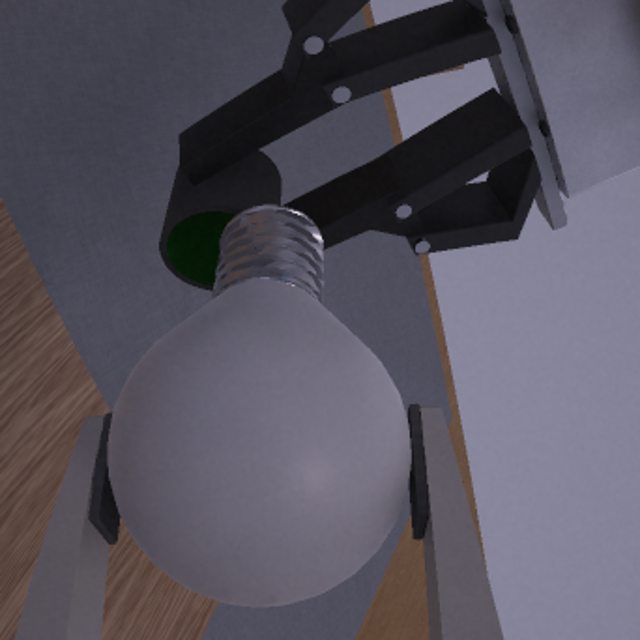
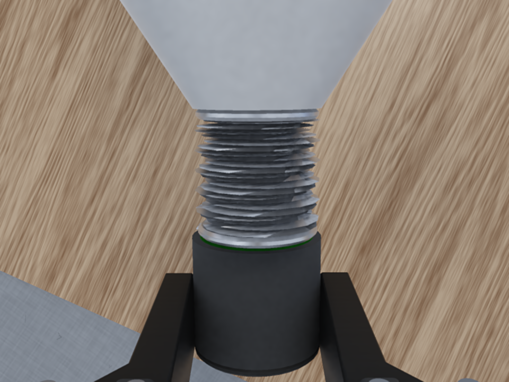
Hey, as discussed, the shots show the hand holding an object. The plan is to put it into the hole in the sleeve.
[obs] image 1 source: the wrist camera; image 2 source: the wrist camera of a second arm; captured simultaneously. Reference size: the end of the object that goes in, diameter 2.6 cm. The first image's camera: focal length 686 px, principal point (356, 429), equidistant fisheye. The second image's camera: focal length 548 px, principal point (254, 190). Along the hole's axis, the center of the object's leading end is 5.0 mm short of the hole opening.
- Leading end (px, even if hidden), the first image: (272, 241)
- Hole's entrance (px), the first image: (217, 251)
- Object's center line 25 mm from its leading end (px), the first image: (266, 317)
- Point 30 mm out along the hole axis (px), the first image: (205, 339)
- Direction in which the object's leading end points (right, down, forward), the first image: [-0.03, -0.85, 0.52]
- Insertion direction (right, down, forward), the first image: [-0.03, -0.85, 0.52]
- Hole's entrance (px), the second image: (256, 234)
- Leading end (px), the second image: (257, 232)
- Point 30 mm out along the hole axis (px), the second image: (255, 109)
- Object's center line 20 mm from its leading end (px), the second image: (257, 137)
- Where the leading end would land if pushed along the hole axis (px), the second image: (257, 255)
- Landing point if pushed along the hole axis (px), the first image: (273, 228)
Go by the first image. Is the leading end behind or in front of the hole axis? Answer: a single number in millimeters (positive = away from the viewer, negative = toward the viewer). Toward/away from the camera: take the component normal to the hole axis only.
-9.8
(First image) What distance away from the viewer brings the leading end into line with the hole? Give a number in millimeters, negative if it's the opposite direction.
9.8
